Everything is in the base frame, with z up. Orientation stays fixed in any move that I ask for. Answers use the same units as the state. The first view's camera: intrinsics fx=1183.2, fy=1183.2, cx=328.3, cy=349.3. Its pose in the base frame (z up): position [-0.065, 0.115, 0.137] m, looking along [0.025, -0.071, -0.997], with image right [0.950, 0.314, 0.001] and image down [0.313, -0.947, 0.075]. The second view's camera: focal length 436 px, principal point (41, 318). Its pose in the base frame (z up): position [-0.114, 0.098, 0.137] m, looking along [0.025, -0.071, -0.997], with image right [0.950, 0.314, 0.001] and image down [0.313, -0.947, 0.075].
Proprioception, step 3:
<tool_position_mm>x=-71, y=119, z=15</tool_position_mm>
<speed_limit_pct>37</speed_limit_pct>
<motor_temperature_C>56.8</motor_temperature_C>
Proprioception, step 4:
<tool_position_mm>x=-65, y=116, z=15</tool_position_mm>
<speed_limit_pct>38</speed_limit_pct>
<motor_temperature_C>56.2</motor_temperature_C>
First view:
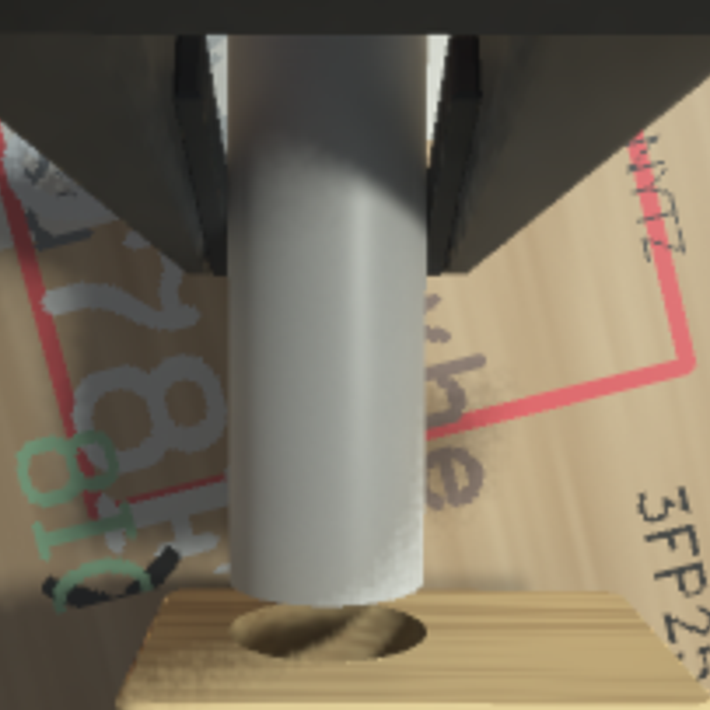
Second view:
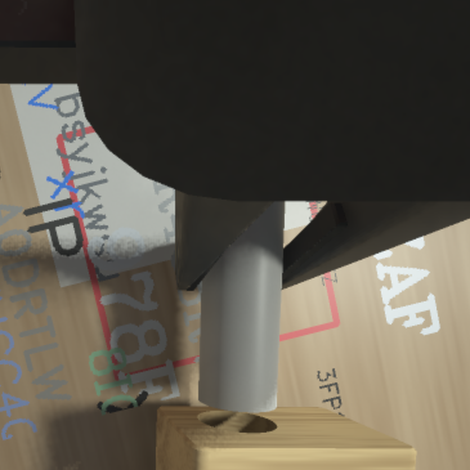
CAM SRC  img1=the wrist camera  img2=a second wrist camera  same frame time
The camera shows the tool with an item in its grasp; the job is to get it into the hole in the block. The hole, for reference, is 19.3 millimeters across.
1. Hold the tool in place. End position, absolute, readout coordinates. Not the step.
x=-65, y=116, z=15
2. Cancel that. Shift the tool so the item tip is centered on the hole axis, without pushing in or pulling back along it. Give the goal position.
x=-65, y=116, z=15
